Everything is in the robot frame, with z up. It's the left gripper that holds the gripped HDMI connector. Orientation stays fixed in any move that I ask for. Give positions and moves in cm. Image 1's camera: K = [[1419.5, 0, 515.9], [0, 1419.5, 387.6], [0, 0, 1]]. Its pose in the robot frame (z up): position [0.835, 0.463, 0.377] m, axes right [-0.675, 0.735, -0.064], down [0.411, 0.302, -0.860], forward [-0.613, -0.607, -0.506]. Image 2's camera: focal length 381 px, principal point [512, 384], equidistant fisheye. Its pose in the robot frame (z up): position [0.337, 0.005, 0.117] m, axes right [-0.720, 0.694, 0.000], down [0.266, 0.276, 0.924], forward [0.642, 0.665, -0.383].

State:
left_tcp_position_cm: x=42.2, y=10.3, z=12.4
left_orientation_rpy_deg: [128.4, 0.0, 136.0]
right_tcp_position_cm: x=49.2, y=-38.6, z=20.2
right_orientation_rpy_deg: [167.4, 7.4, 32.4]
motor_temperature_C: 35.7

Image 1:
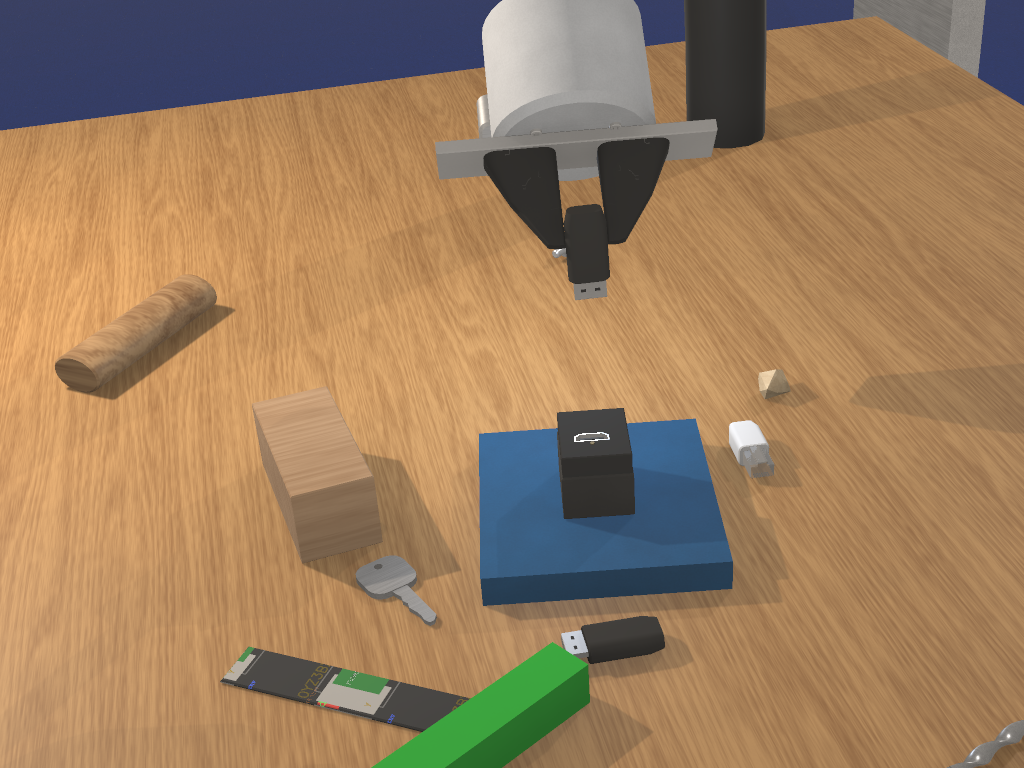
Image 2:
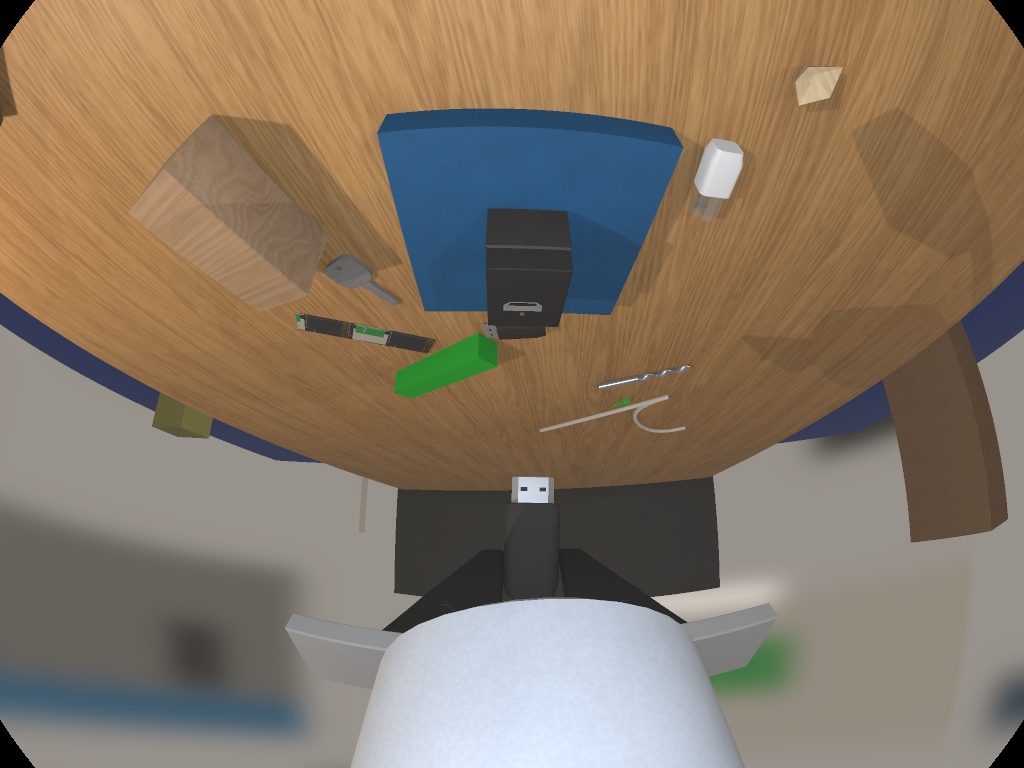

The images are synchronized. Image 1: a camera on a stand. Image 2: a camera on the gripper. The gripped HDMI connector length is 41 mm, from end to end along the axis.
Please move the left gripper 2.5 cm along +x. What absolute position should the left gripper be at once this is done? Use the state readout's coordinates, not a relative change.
x=44.7, y=10.3, z=12.4

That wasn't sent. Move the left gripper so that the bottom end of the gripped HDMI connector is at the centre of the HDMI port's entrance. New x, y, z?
x=42.6, y=10.4, z=5.4
